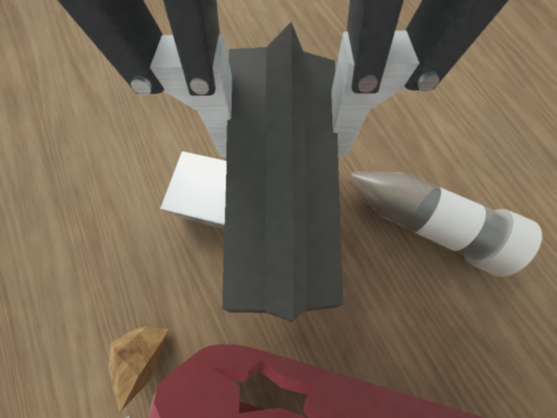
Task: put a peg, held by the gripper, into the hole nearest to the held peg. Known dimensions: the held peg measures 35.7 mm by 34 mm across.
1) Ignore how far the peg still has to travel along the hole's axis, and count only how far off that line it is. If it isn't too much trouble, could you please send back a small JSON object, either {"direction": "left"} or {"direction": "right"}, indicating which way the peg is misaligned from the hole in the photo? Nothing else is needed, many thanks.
{"direction": "left"}
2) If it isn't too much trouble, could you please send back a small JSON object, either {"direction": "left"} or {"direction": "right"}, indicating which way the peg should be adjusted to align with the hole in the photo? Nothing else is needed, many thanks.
{"direction": "right"}
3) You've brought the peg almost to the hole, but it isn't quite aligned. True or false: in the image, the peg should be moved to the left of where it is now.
False
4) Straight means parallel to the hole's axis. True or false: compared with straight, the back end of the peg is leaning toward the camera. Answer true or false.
true
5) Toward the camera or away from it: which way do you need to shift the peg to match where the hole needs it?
Away
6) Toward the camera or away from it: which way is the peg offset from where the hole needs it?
Toward
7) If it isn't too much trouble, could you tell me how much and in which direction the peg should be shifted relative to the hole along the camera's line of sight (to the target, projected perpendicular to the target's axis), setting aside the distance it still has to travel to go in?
1.7 mm away from the camera
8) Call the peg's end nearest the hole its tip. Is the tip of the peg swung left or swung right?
It's swung right.
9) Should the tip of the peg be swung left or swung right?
It should be swung left.
